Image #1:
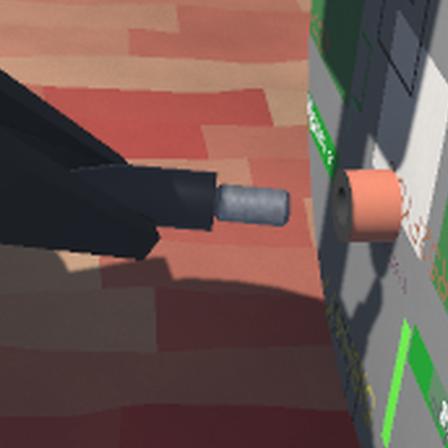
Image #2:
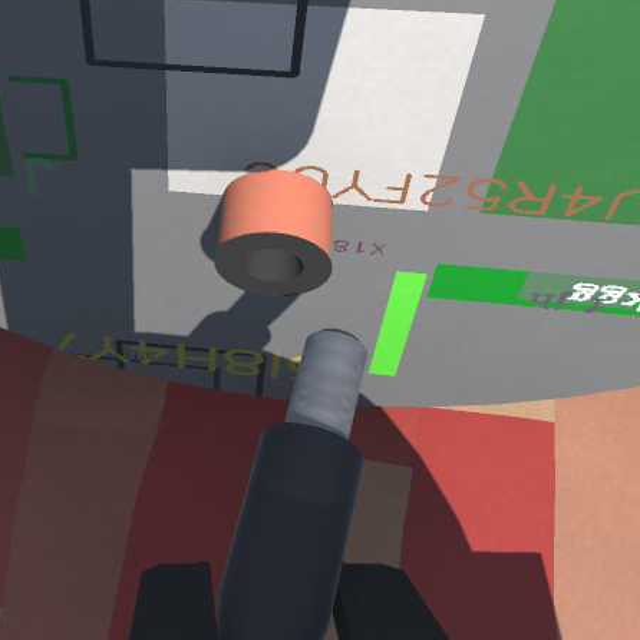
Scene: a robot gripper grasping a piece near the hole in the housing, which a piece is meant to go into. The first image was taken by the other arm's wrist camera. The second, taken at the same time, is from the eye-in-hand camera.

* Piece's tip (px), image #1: [289, 208]
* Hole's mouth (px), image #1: [342, 206]
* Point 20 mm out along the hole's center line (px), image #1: [213, 208]
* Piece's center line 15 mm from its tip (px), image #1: [187, 199]
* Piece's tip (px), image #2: [338, 340]
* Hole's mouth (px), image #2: [272, 265]
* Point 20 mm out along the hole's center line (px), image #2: [259, 453]
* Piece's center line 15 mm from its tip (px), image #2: [301, 491]
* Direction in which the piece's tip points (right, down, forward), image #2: [0.33, -0.78, 0.53]
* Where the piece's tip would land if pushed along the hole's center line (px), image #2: [341, 248]
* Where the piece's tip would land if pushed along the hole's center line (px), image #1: [356, 207]

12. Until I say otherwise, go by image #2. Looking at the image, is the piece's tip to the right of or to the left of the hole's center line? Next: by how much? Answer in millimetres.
6.4 mm right

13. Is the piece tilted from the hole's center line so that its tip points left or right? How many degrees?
10° right

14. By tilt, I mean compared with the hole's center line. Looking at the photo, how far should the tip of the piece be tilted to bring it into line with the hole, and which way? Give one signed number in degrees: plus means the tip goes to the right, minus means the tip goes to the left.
-10°

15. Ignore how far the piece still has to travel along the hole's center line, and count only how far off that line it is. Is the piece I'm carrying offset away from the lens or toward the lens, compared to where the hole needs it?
It's offset toward the lens.

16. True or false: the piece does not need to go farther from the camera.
False

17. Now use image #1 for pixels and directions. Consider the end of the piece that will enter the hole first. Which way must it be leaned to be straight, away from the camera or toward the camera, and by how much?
Away from the camera, 8°
